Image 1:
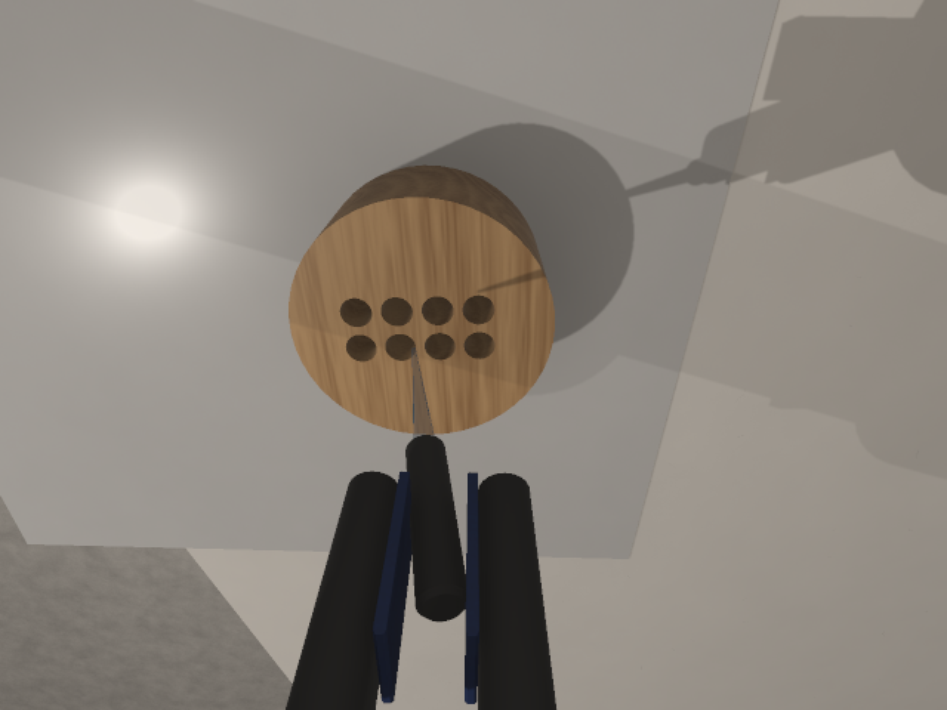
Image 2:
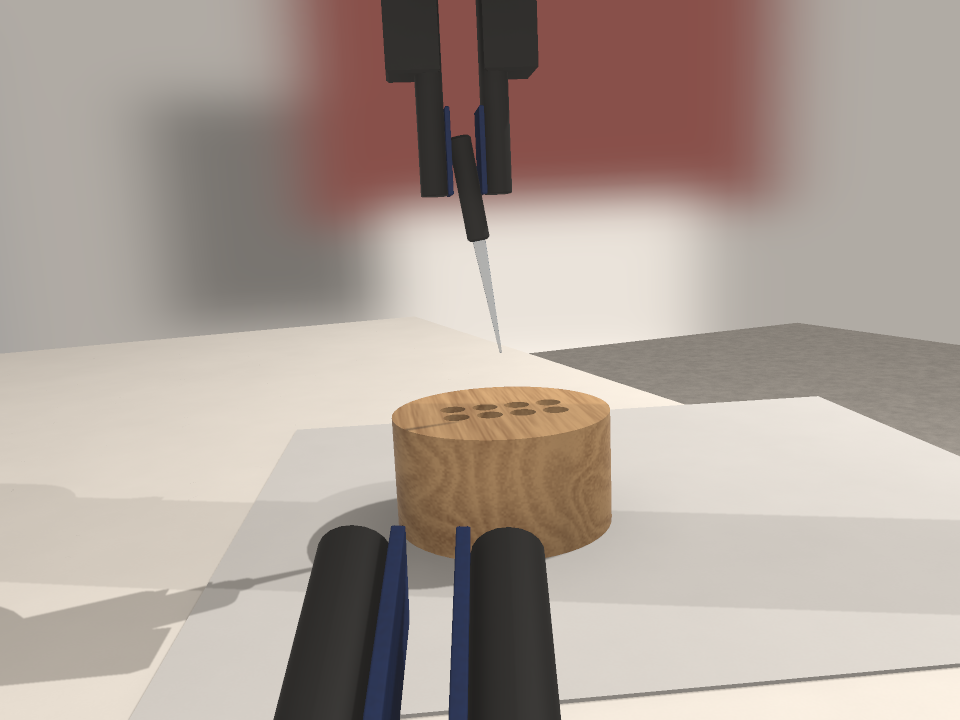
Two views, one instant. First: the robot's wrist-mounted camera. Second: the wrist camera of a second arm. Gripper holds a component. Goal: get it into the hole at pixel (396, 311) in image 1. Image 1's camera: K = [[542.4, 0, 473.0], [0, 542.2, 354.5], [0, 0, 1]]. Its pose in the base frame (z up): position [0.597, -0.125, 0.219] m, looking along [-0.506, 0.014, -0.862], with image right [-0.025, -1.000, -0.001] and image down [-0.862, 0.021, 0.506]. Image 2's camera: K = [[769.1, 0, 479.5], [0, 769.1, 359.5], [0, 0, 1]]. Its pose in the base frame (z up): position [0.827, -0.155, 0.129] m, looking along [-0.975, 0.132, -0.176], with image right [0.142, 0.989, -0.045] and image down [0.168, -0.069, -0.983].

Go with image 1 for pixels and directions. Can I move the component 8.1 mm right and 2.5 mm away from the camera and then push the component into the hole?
Not yet. That move goes the wrong way. Swing the component's tail end 8° left and 3° away from the camera, pivoting on its tip. Shift the component 8.1 mm left and 2.5 mm away from the camera. Then slide it straight in.
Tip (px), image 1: (413, 348)
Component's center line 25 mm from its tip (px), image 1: (419, 394)
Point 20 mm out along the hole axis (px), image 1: (389, 339)
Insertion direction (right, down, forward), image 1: [0.00, -0.51, 0.86]
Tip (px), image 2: (500, 352)
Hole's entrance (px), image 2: (522, 412)
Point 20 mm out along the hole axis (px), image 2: (521, 366)
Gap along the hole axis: 26.3 mm
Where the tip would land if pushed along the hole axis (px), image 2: (503, 413)
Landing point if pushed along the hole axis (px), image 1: (421, 311)

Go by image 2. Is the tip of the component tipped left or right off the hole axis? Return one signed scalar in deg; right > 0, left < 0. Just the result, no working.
8
